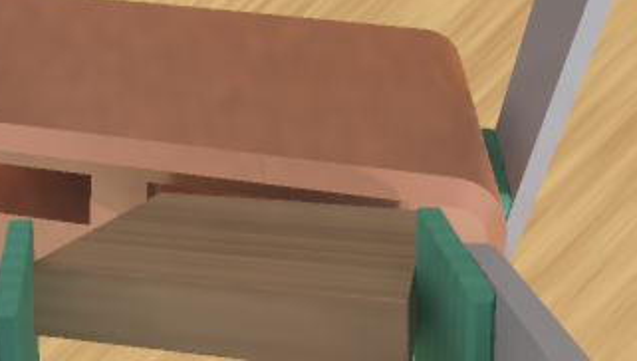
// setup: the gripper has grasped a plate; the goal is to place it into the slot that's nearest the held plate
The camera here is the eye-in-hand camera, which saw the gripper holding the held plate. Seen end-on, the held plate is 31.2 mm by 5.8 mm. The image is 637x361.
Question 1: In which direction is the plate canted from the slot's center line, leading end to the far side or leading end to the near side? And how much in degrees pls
far side, 19 degrees

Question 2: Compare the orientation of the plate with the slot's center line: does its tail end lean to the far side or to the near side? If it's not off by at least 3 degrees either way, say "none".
near side

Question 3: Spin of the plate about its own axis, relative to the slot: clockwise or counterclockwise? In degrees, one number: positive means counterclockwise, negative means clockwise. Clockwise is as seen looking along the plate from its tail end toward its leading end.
+6

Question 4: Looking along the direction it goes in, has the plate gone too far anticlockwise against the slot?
Yes

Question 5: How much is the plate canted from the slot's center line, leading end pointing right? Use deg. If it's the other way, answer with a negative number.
+8

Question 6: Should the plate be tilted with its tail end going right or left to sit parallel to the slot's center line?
right

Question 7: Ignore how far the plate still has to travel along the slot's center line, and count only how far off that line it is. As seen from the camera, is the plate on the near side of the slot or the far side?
near

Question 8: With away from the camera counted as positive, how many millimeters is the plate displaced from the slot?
-1.6 mm

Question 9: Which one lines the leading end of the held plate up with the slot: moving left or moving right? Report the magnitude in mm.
left, 1.3 mm

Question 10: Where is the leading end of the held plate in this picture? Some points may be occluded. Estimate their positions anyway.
[289, 226]

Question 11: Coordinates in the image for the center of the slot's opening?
[278, 225]

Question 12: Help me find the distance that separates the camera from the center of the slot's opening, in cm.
13.7 cm

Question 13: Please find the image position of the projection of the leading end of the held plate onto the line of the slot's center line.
[277, 236]

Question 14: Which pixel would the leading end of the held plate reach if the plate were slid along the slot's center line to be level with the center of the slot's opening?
[290, 215]
